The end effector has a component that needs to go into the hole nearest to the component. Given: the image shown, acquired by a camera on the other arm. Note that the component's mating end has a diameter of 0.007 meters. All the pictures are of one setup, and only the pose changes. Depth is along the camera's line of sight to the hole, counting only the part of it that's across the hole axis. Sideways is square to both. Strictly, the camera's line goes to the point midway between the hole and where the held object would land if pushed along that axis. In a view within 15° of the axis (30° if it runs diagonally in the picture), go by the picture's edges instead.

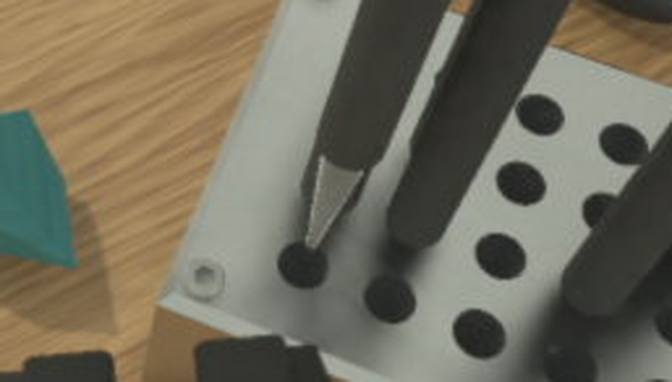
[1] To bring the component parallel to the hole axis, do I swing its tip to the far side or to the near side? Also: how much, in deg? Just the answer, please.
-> 0.0 degrees
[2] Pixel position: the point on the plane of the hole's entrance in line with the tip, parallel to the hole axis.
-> (303, 265)
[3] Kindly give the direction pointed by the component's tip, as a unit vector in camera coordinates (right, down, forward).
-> [-0.02, 0.57, 0.82]

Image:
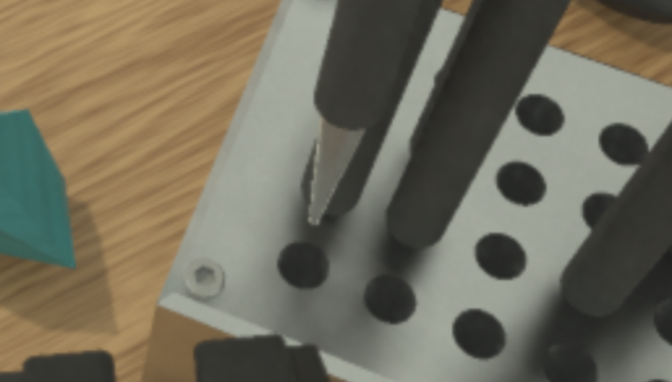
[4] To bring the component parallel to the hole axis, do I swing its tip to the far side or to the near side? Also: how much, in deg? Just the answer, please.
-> far side, 2.6 degrees
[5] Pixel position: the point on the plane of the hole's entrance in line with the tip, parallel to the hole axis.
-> (301, 252)
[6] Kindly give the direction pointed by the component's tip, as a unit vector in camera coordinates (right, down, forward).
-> [0.00, 0.61, 0.79]

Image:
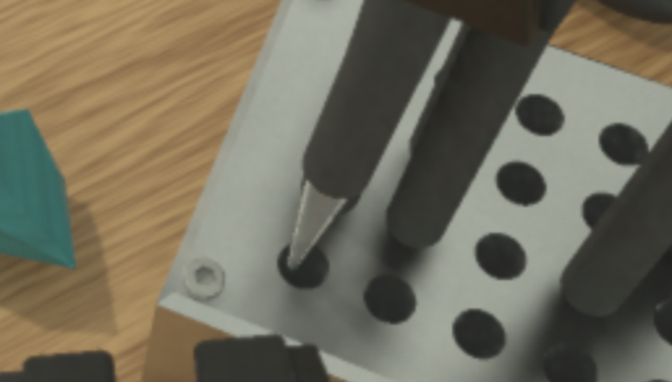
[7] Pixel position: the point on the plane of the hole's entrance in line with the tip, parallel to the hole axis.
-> (291, 268)
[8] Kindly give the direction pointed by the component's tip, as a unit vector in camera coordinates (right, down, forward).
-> [-0.05, 0.56, 0.83]

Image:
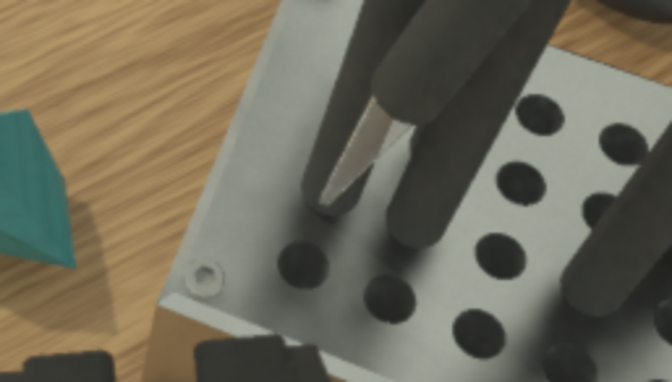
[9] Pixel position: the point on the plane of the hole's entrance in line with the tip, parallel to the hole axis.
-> (302, 257)
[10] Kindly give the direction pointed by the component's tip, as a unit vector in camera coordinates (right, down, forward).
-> [-0.17, 0.54, 0.82]

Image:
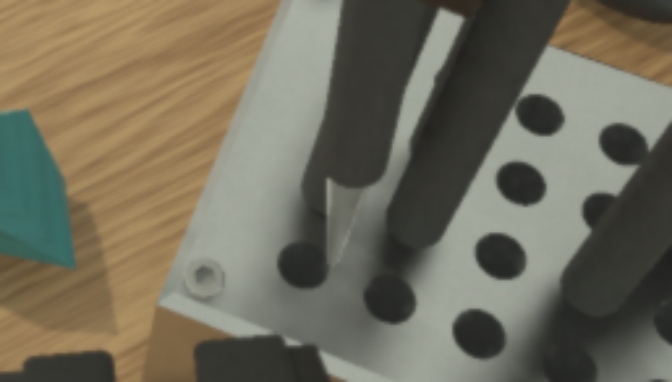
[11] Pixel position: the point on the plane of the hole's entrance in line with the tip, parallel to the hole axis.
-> (332, 262)
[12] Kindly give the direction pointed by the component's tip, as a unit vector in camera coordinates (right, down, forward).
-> [0.07, 0.59, 0.81]

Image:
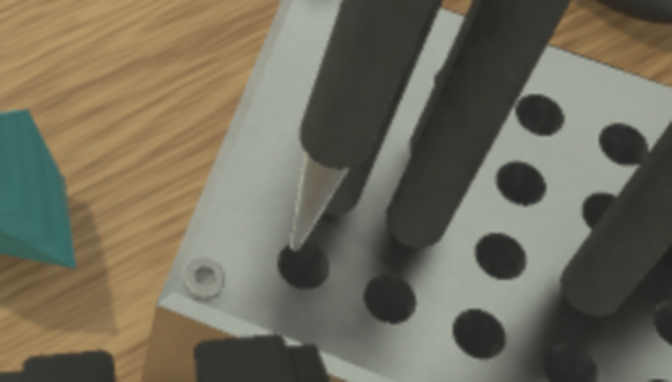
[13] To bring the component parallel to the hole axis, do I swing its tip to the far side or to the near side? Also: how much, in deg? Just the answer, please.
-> far side, 0.5 degrees
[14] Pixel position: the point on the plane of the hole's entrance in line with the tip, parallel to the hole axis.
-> (282, 279)
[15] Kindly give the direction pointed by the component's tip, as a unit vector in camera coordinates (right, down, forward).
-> [-0.02, 0.57, 0.82]

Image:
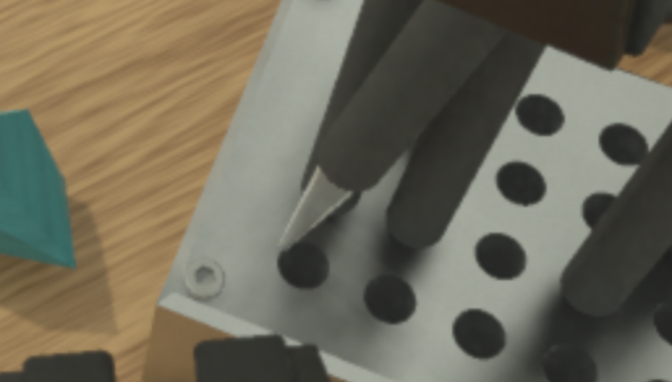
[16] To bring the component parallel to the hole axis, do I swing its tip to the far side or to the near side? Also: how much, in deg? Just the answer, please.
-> 0.0 degrees
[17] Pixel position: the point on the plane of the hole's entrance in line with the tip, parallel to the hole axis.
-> (281, 247)
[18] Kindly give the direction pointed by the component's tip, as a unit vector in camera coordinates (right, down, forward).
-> [-0.16, 0.51, 0.85]

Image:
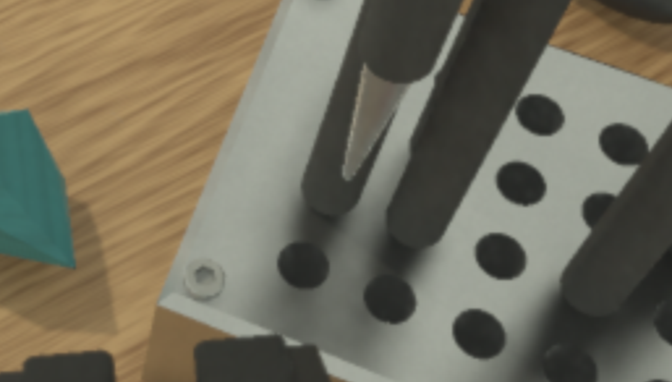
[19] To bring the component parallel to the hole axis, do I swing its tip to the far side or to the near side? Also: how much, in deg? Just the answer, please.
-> 0.0 degrees
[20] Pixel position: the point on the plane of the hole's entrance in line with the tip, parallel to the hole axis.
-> (312, 264)
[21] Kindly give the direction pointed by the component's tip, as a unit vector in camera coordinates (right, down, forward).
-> [-0.02, 0.57, 0.82]
